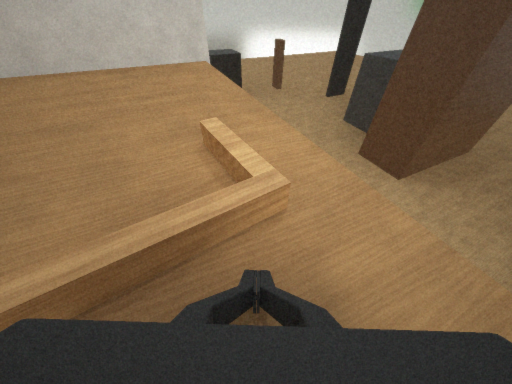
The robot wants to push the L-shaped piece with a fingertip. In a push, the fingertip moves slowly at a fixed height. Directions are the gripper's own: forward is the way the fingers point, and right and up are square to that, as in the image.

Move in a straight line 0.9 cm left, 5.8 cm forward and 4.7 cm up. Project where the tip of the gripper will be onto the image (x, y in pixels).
(247, 187)

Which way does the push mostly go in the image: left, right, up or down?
up

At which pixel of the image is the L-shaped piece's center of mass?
(204, 194)

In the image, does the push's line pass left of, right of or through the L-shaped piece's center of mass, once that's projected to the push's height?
Right of it

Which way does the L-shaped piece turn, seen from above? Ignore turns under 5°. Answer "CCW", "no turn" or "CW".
CCW
